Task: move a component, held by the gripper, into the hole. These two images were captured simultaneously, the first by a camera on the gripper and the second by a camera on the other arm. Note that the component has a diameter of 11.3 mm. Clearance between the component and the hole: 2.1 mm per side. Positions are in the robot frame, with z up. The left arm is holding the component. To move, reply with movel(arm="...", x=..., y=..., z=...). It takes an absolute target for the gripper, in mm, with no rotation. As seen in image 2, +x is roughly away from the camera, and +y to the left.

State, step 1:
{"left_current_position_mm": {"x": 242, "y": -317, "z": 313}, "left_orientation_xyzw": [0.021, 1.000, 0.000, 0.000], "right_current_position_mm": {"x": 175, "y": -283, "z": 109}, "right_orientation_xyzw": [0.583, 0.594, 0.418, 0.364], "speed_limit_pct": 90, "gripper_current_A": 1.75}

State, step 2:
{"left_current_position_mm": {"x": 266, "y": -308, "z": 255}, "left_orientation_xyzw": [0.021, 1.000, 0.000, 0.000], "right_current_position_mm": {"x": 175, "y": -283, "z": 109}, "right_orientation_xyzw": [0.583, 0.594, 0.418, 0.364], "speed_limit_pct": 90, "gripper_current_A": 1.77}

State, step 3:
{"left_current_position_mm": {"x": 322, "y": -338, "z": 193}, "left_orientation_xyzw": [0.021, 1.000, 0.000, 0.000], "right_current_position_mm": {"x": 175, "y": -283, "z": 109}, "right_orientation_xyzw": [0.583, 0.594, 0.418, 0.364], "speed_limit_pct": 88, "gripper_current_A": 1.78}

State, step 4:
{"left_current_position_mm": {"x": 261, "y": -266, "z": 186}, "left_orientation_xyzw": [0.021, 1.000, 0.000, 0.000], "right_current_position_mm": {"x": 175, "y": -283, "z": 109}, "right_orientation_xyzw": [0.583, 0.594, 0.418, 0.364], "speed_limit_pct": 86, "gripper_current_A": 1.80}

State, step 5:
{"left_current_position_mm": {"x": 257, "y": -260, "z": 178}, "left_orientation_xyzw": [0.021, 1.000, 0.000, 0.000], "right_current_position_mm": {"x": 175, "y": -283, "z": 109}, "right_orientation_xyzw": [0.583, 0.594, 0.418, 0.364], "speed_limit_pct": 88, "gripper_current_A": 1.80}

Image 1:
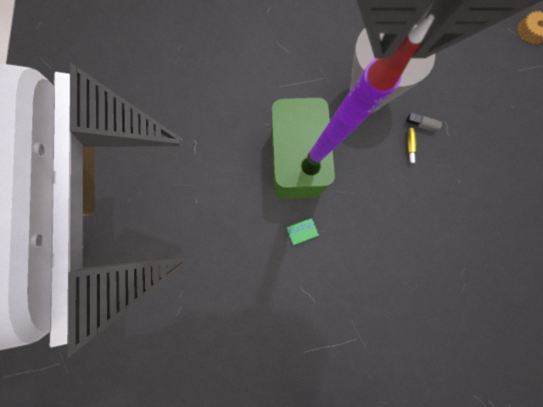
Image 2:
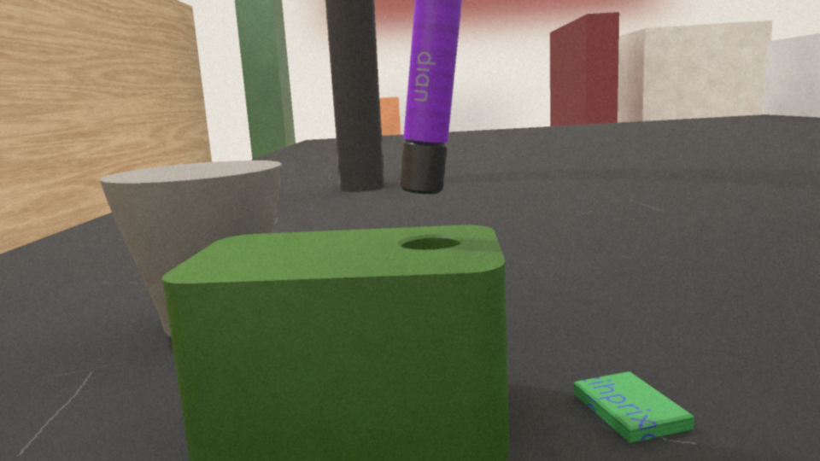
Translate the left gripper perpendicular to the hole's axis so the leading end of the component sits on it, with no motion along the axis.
movel(arm="left", x=257, y=-262, z=178)
